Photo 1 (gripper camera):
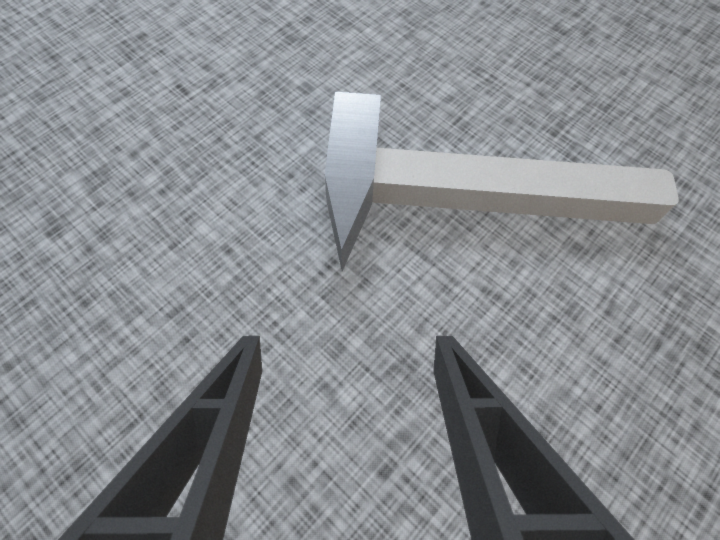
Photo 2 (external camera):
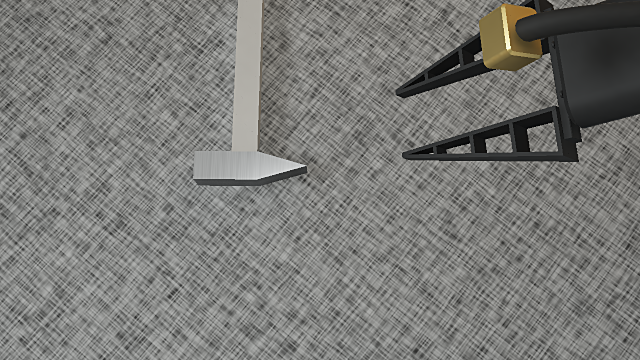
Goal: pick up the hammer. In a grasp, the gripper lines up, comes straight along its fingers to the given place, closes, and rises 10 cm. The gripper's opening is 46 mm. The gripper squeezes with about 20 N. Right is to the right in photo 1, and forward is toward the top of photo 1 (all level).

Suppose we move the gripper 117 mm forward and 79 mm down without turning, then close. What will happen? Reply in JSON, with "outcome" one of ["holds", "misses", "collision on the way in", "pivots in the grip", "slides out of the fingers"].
{"outcome": "misses"}
